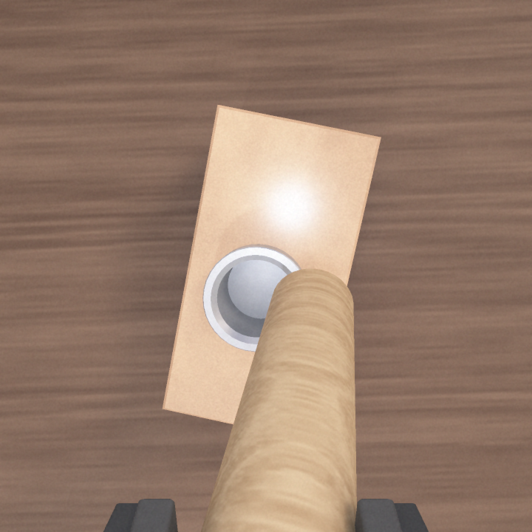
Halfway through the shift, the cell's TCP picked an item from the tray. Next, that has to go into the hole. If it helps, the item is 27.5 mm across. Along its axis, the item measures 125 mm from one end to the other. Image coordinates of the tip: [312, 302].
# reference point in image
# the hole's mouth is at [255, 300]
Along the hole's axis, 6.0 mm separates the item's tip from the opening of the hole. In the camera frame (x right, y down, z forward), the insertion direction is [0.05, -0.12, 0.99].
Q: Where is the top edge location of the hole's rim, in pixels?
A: [255, 260]
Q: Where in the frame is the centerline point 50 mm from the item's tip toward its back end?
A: [298, 403]
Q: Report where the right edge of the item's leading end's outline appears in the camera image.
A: [347, 304]
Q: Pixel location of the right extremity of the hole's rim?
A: [295, 300]
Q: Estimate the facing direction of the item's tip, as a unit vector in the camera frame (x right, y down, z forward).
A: [0.16, -0.43, 0.89]
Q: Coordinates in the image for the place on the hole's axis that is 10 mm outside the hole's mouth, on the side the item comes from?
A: [253, 306]
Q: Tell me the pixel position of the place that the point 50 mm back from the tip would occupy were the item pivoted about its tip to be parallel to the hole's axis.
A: [321, 345]
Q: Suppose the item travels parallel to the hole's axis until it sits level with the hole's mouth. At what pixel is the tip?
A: [311, 298]
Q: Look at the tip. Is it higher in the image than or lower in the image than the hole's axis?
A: Higher
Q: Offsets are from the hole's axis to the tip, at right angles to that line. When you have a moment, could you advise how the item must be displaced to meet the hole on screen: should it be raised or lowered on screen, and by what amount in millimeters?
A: Lowered, 1 mm
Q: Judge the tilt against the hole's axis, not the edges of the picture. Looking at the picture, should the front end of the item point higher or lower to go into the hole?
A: lower
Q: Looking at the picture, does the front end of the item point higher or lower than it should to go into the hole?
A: higher
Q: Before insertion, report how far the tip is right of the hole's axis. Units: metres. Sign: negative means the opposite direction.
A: 0.020
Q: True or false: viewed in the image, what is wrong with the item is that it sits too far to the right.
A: True
